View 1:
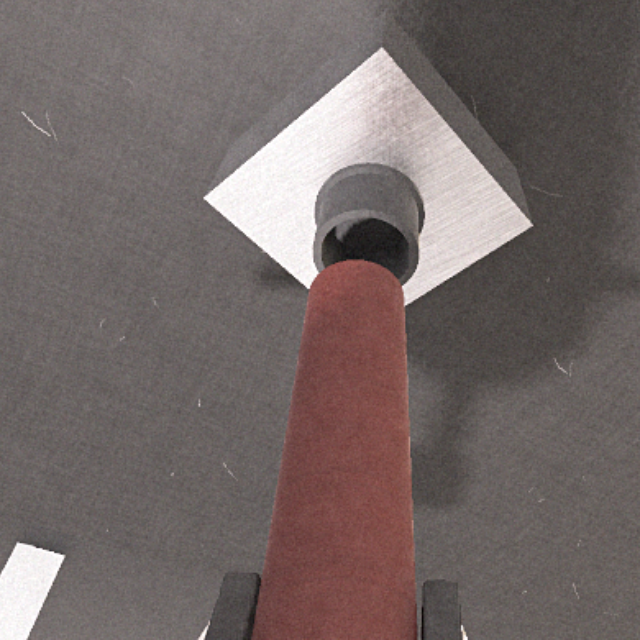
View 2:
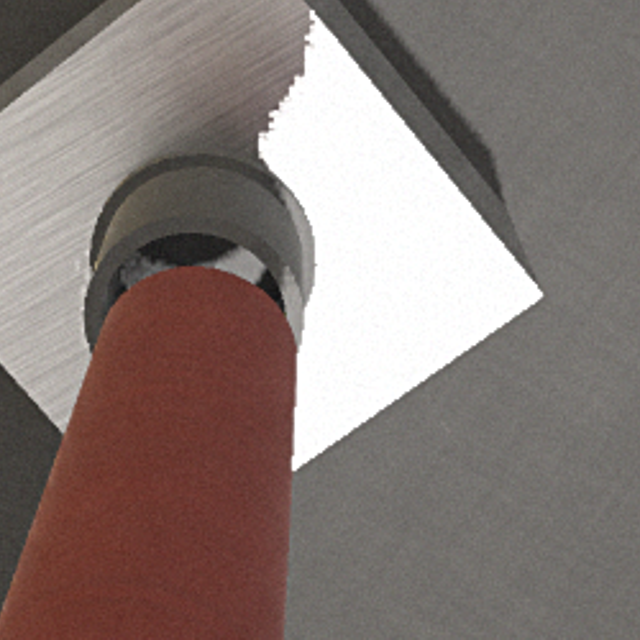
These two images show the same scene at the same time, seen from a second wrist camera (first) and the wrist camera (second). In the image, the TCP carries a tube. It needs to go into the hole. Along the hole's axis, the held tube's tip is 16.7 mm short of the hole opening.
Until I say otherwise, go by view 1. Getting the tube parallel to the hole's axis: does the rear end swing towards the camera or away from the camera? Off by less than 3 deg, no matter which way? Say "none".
none

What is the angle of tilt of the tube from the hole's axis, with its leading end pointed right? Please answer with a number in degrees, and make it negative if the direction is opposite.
-2

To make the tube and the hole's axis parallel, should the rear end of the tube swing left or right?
left

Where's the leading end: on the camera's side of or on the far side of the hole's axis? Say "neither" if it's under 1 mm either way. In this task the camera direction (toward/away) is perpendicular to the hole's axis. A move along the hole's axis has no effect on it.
far side

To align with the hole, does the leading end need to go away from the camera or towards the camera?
towards
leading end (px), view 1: (356, 299)
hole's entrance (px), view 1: (365, 255)
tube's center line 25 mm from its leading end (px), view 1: (352, 366)
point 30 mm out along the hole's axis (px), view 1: (359, 326)
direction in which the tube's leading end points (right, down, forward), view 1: [-0.01, -0.55, 0.83]
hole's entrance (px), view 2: (193, 320)
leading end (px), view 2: (197, 359)
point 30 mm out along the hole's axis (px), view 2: (176, 428)
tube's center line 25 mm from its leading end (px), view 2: (176, 467)
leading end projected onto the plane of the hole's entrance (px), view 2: (205, 304)
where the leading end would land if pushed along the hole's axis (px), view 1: (360, 261)
